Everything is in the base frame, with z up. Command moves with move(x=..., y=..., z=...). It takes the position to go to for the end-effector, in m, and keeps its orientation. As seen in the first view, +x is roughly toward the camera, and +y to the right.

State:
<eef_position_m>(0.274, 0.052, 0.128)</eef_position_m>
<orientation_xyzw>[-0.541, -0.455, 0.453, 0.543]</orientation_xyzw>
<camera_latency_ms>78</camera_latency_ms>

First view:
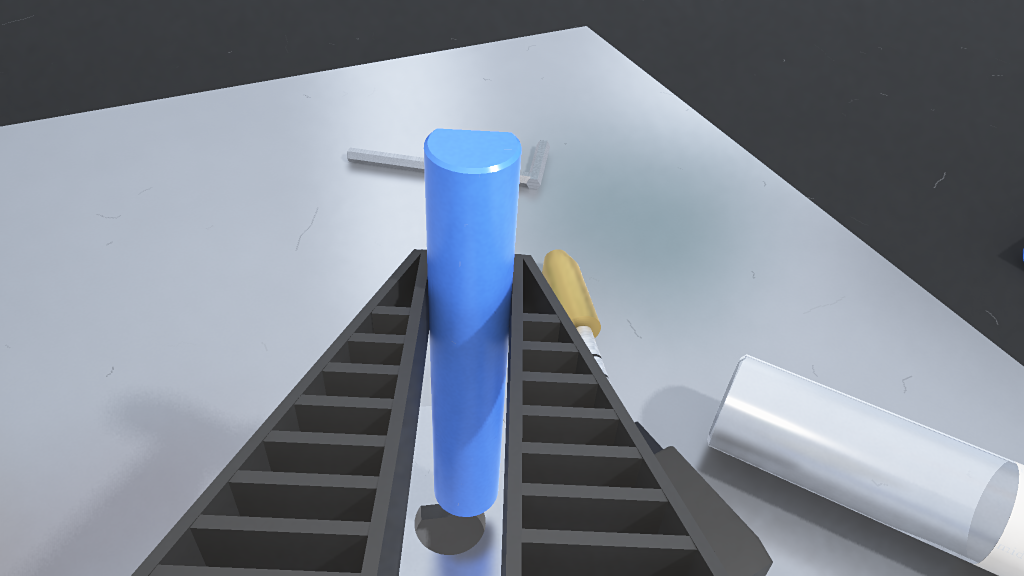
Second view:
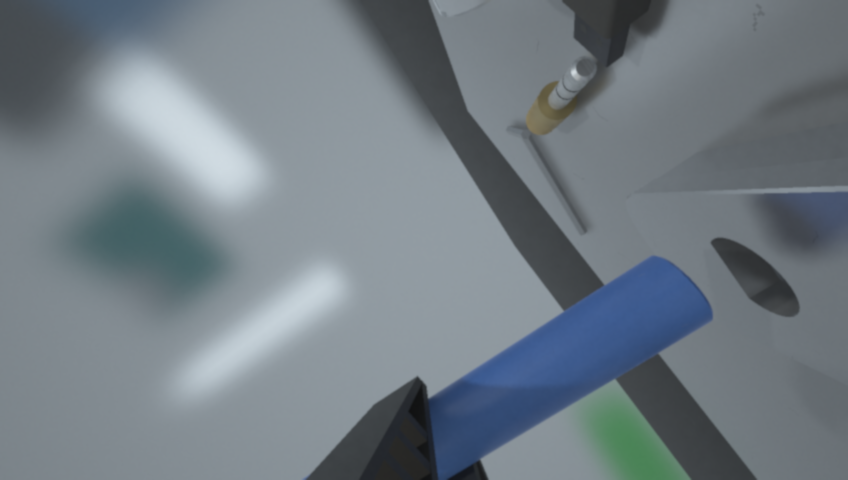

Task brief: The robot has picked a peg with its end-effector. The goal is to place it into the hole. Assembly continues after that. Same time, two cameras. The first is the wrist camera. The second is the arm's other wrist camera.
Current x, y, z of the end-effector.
(0.274, 0.052, 0.128)
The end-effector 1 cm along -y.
move(x=0.274, y=0.042, z=0.128)
